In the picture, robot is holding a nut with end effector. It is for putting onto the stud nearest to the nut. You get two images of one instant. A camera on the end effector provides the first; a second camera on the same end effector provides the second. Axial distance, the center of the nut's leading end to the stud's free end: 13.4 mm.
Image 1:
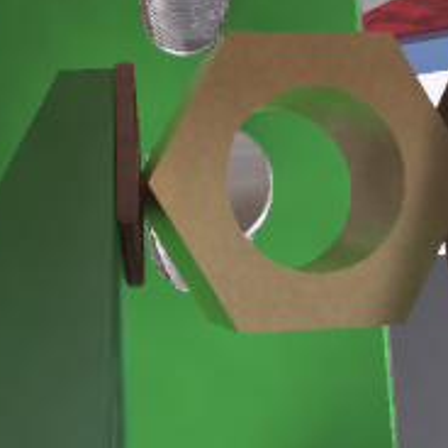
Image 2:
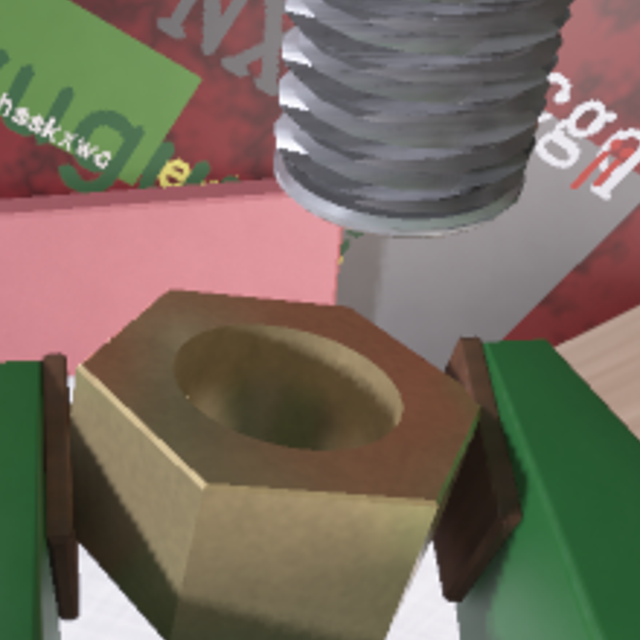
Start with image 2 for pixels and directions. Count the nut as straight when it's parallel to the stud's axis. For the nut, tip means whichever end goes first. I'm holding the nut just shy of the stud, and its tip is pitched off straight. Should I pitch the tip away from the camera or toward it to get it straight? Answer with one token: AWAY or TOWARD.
TOWARD

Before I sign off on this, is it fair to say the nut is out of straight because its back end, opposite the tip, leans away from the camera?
No

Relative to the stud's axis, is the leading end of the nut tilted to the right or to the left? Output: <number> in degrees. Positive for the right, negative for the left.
+7

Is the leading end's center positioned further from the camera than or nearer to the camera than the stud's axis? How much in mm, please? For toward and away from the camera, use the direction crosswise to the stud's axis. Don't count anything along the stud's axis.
5.2 mm nearer
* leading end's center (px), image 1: (274, 189)
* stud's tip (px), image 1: (207, 183)
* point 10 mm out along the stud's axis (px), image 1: (211, 164)
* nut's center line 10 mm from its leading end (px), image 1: (304, 182)
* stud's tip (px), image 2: (394, 175)
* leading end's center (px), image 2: (287, 382)
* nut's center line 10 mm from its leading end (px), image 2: (258, 495)
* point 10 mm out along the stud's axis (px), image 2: (371, 306)
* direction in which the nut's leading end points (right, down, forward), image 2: [0.14, -0.77, -0.62]
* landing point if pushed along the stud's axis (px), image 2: (308, 210)
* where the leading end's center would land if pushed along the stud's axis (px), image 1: (262, 212)
